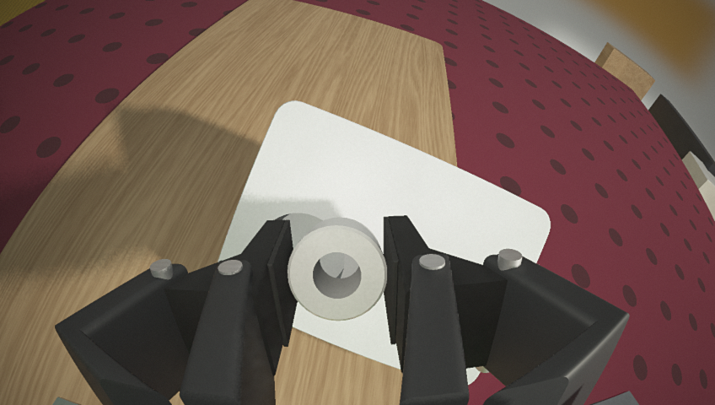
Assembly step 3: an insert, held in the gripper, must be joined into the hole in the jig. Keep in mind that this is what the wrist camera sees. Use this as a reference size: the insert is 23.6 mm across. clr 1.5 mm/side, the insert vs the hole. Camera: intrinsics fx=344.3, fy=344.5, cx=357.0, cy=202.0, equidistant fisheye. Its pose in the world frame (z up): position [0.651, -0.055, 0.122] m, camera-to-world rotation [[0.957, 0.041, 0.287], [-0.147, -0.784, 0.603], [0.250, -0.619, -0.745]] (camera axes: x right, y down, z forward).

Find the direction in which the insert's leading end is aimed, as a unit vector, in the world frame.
[0.28, 0.66, -0.70]

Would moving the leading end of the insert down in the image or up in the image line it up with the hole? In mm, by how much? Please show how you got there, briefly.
Leading end at (339, 258), hole at (298, 258)
Gap along the axis ≈ 1.7 mm
Pushed straight in, it lands at (340, 257)
Its miss has a component of 1.7 px up in the image
Scale that way ≈ 3.41 px/mm
Offset = 1.7 / 3.41 = 0.5 mm
Answer: 0.5 mm down

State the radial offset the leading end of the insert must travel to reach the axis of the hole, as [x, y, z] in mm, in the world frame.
[-11.5, 1.7, -3.7]

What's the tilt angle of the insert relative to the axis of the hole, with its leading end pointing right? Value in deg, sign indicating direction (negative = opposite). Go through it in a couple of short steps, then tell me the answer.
Leading end at (339, 258)
10 mm back along its center line: (338, 268)
If it were straight, that would be at (336, 266)
The difference has a component of 1.8 px right
At about 3.95 px/mm, that's 1.8 / 3.95 = 0.5 mm
Its rear end leans asin(0.5 / 10) = 3° that way, so its leading end points left
Answer: -3

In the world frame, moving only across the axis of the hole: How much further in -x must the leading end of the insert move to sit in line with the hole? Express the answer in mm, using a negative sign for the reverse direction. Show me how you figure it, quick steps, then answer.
Move right ≈ -12.1 mm, along [0.95, -0.17, 0.28]
Move down in the image ≈ 0.5 mm, along [0.05, -0.76, -0.65]
x: -12.1 × 0.95 + 0.5 × 0.05 = -11.5 mm
Answer: 11.5

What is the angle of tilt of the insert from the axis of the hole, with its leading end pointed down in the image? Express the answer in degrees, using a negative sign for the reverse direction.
-2

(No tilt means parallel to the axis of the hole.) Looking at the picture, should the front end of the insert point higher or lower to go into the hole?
lower
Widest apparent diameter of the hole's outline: 91 px
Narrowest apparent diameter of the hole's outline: 86 px
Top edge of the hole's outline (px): (297, 212)
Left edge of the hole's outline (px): (255, 257)
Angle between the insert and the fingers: 17°
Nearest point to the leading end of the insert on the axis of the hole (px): (297, 259)
